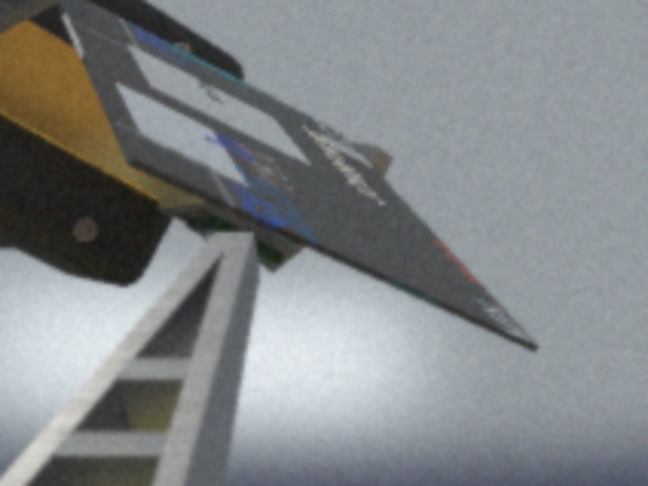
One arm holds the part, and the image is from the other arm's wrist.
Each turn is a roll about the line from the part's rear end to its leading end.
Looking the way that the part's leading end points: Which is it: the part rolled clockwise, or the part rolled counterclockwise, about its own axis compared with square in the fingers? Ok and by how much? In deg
clockwise, 5°
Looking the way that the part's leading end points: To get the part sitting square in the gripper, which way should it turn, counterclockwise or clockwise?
counterclockwise
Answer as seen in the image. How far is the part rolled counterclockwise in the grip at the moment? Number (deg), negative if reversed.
+5
